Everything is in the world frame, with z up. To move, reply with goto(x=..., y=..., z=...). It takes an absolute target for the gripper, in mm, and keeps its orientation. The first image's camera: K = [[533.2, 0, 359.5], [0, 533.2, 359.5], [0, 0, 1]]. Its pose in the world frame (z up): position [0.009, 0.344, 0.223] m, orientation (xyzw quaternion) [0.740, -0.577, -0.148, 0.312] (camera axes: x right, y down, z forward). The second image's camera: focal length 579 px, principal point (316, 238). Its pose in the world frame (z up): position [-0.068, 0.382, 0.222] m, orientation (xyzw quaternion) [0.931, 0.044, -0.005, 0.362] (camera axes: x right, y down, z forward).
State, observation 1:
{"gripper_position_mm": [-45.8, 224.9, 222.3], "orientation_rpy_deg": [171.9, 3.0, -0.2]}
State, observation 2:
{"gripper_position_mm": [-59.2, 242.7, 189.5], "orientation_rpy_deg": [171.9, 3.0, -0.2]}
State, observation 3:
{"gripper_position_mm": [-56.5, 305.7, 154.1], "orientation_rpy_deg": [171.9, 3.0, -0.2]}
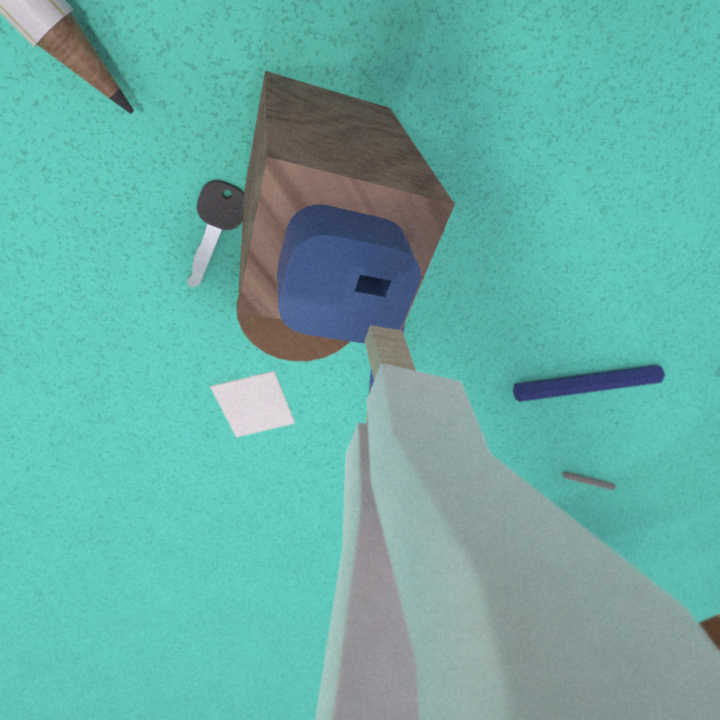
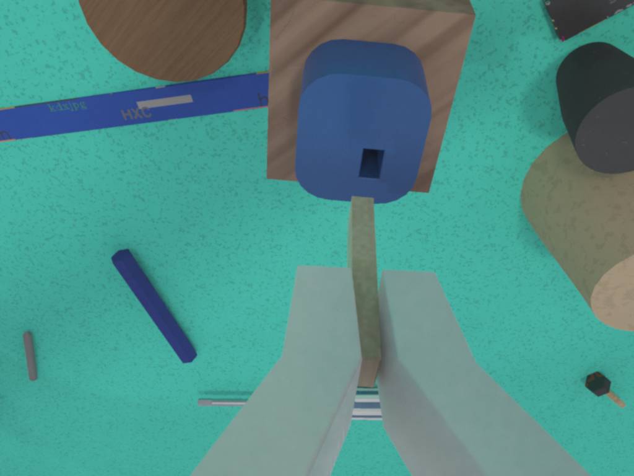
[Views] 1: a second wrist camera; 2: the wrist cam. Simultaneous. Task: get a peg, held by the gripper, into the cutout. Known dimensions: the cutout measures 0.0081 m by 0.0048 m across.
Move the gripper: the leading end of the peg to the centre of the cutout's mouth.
goto(x=-53.7, y=306.3, z=137.6)
